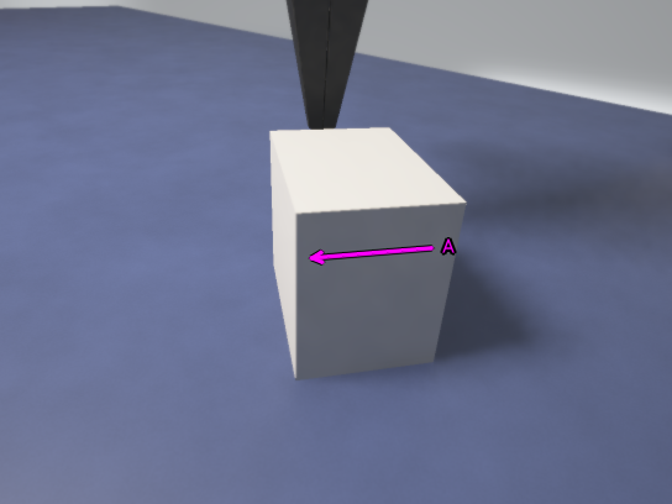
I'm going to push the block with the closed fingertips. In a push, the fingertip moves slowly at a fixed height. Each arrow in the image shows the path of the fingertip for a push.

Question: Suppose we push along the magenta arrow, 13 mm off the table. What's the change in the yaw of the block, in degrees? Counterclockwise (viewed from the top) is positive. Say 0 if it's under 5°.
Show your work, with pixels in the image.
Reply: The push goes from [431, 248] to [312, 257].
In the image, it goes mostly left.
The center of mass is at [347, 240]. Projected to the push's height, it's at [344, 282].
The push's line passes above the center of mass.
Pushing left, above the center of mass, turns it counterclockwise.
Answer: 47
